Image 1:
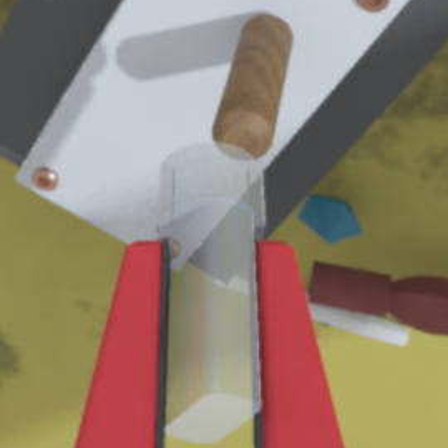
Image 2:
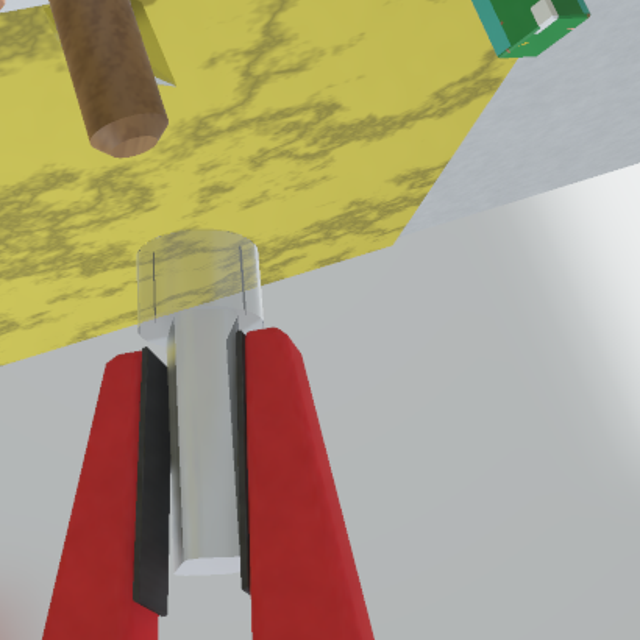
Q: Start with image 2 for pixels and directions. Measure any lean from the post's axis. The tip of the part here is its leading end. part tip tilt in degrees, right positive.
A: 14
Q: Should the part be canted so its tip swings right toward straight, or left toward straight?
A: Left
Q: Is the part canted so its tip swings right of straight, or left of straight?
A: Right
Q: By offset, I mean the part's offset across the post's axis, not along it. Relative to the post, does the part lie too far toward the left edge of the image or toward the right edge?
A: It lies too far toward the right edge.
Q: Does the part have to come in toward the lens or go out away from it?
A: in
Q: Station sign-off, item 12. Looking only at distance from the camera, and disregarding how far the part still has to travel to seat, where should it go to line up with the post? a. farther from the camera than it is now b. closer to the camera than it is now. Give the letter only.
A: b
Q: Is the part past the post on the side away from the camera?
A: Yes
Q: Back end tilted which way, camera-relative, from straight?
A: Toward the camera.
